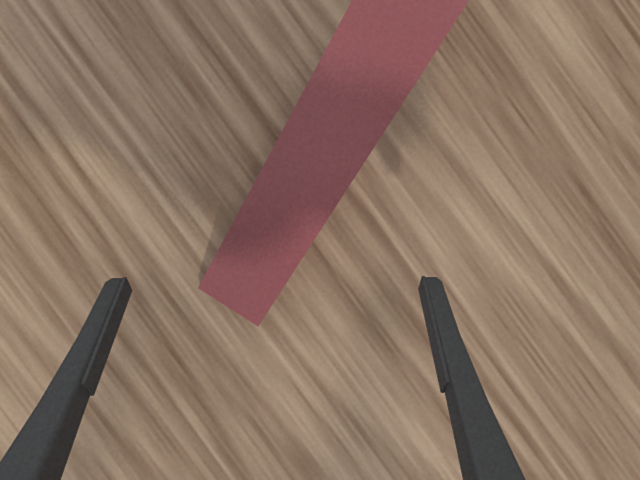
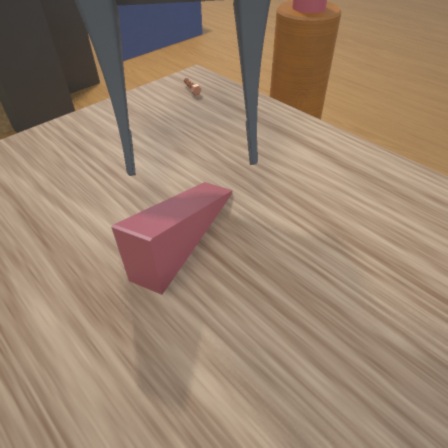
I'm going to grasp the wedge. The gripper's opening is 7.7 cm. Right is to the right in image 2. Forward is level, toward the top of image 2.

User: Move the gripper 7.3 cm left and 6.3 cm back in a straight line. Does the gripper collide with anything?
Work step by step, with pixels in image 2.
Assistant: Path of the gripper's tip: (193, 169) to (54, 240)
Height above the table: 2.8 cm to 2.8 cm
After 6.1 cm, a finger hits the wedge at (177, 204).
Answer: Yes.
